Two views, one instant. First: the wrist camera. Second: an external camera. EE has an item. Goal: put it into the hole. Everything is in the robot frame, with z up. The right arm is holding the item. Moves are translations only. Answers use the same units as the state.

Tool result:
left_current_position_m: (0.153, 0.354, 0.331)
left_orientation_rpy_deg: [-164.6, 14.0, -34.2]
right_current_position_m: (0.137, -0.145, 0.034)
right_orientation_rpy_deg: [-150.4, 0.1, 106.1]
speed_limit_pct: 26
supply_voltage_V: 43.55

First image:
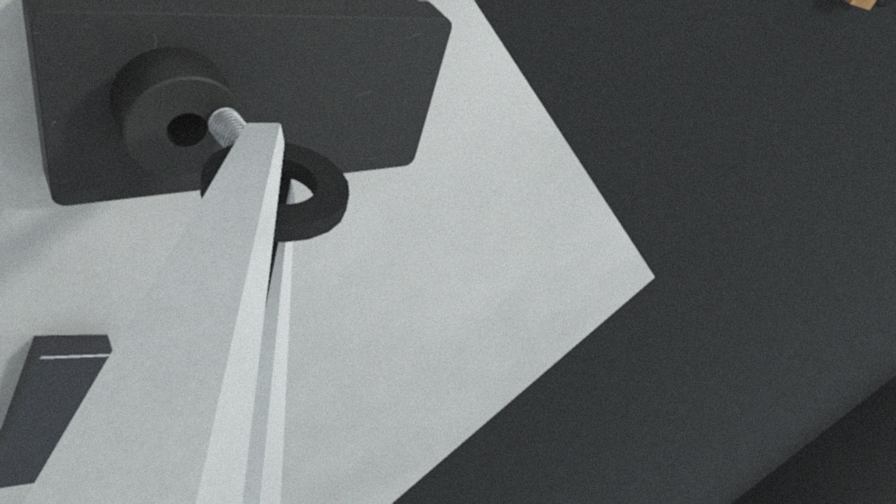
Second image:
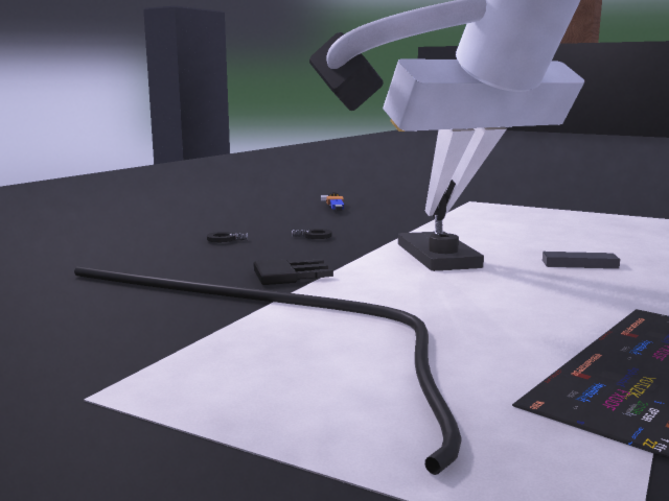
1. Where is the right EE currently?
(0.137, -0.145, 0.034)
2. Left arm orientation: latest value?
[-164.6, 14.0, -34.2]
